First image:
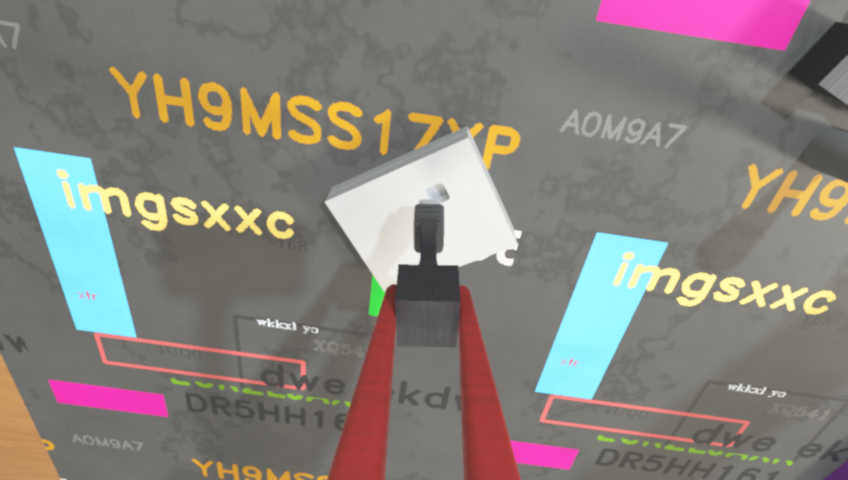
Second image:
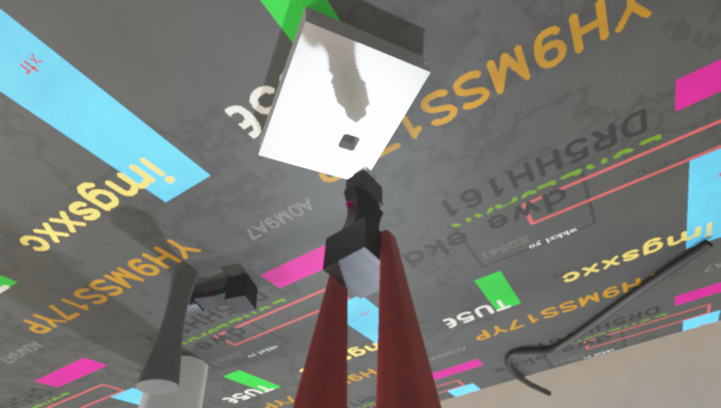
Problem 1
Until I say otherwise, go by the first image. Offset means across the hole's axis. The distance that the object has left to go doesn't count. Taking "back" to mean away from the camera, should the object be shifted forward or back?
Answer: back
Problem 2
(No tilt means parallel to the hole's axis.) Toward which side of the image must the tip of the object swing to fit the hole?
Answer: Right
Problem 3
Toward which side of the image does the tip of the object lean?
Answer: Left
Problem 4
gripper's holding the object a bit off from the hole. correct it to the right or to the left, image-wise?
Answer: to the right
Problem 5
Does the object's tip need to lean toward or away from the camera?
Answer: It needs to lean away from the camera.
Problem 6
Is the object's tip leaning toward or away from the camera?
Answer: It's leaning toward the camera.
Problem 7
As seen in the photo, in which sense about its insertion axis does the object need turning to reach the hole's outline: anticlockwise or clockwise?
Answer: anticlockwise
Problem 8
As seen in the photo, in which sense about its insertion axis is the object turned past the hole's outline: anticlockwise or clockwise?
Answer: clockwise
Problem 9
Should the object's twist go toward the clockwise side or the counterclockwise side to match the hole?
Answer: counterclockwise
